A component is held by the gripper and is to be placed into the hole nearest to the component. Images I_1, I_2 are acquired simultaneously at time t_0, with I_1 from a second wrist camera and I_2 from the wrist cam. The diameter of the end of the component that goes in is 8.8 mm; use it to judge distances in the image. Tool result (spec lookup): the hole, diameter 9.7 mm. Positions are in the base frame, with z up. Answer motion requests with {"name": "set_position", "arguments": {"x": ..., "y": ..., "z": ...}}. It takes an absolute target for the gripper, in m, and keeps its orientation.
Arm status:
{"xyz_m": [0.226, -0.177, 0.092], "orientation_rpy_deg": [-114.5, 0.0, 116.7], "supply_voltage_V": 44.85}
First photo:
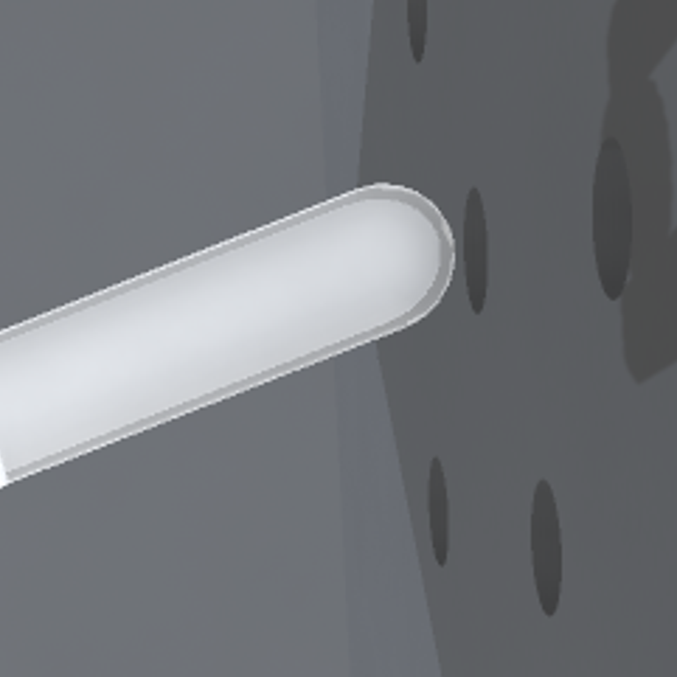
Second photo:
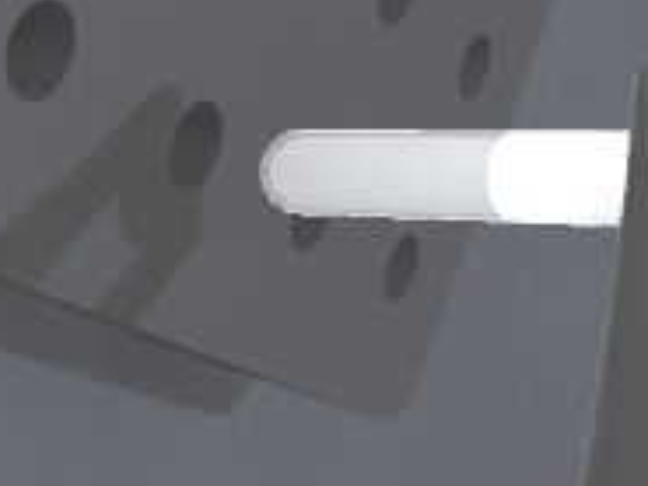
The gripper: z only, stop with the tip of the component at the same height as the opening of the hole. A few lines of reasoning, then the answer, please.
Now at [0.226, -0.177, 0.092]
Move by [0.000, 0.000, -0.010]
x: 0.226 + 0.000 = 0.226
y: -0.177 + 0.000 = -0.177
z: 0.092 - 0.010 = 0.082
Answer: {"name": "set_position", "arguments": {"x": 0.226, "y": -0.177, "z": 0.082}}
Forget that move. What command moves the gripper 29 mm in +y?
{"name": "set_position", "arguments": {"x": 0.226, "y": -0.148, "z": 0.092}}
